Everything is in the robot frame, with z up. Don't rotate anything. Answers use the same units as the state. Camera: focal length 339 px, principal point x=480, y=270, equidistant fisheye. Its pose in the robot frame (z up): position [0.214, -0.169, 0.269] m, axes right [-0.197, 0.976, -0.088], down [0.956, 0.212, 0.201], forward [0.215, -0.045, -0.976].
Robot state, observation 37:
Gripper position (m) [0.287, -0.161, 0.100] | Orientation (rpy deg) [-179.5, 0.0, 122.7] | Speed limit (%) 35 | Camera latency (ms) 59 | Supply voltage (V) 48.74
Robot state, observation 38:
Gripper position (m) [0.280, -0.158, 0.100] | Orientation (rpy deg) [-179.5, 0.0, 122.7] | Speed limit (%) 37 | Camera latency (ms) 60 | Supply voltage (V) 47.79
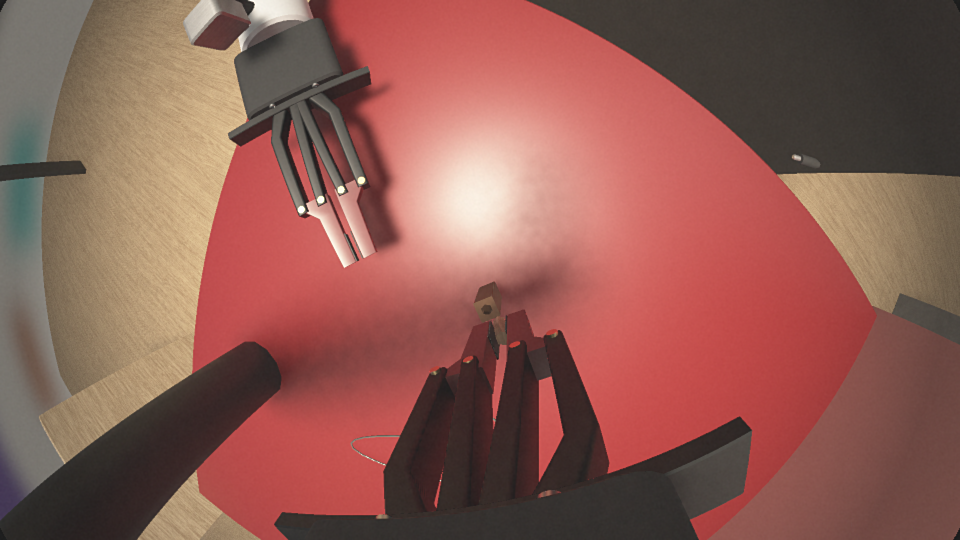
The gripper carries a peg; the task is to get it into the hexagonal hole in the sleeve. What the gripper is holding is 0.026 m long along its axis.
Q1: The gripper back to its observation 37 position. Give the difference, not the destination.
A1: [0.007, -0.003, 0.000]
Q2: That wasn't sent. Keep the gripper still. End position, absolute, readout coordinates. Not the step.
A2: [0.280, -0.158, 0.100]
